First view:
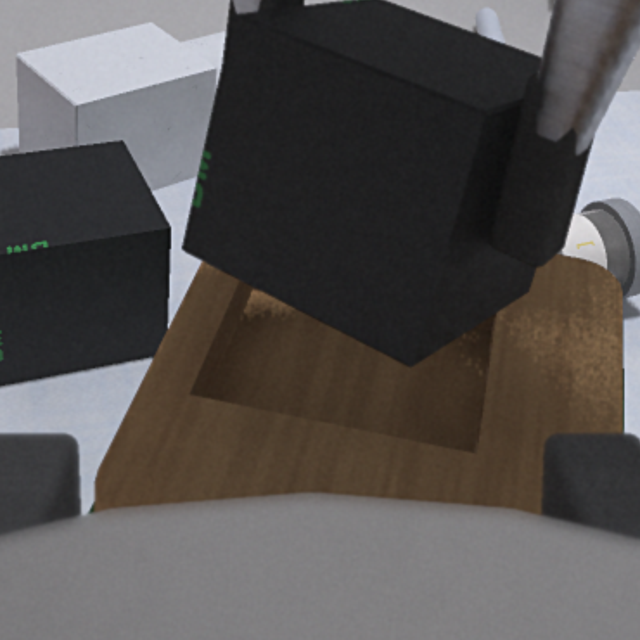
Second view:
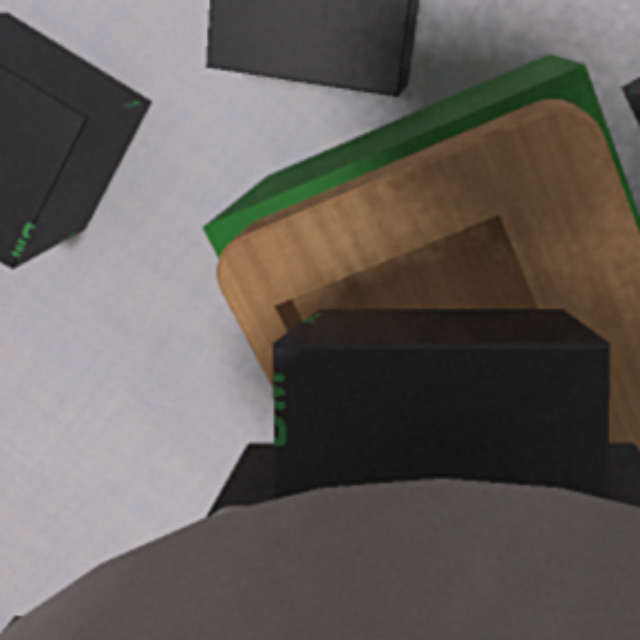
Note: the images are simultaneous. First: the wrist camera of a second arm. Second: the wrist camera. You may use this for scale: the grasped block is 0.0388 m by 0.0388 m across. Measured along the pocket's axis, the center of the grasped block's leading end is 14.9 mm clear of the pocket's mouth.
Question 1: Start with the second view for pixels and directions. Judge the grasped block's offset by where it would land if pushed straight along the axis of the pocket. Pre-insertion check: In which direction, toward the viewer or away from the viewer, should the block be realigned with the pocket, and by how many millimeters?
Toward the viewer, 4.0 mm

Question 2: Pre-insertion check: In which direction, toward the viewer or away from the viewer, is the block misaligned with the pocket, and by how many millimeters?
Away from the viewer, 4.0 mm

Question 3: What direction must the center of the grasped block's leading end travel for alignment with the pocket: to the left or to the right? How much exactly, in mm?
1.9 mm left

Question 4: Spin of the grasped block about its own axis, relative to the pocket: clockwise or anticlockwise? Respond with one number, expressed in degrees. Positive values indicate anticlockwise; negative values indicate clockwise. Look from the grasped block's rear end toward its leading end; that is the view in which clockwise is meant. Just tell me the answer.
-23

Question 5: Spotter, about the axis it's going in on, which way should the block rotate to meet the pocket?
Counterclockwise

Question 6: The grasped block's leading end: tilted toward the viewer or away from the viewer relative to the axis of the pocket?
away

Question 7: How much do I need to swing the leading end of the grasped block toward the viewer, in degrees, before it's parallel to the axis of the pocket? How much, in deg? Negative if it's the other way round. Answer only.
14
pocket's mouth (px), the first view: x=356, y=335
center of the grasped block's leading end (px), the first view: x=361, y=274
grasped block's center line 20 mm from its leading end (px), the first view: x=394, y=150
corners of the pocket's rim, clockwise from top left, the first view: x=258, y=238, x=500, y=284, x=477, y=454, x=188, y=394
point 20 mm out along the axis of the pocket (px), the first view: x=369, y=229
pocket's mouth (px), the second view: x=432, y=366
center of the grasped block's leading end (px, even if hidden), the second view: x=441, y=427
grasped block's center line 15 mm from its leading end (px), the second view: x=441, y=455
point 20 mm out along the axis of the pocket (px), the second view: x=429, y=420
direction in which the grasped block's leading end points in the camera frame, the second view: [0.00, -0.06, 1.00]
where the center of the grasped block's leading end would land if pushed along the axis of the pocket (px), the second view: x=442, y=387
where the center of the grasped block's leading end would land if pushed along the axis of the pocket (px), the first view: x=351, y=352
